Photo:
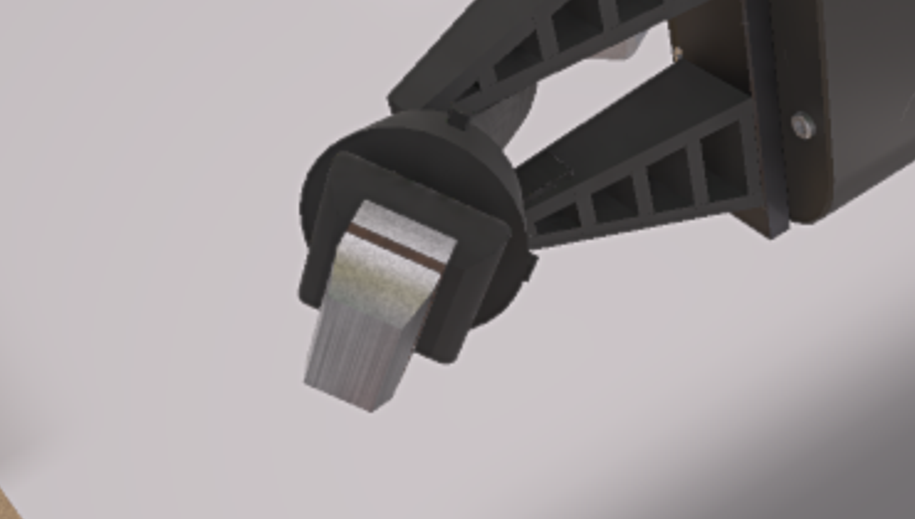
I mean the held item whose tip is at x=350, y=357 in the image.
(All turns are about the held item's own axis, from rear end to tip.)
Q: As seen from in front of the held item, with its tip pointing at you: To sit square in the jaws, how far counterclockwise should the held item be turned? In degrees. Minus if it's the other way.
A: 30
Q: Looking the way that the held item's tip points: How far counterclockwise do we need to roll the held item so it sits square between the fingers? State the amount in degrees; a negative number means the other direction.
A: -30
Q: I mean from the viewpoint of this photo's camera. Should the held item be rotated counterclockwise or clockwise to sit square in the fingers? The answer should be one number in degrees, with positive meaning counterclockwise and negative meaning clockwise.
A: 30
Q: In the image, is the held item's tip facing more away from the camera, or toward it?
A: Toward
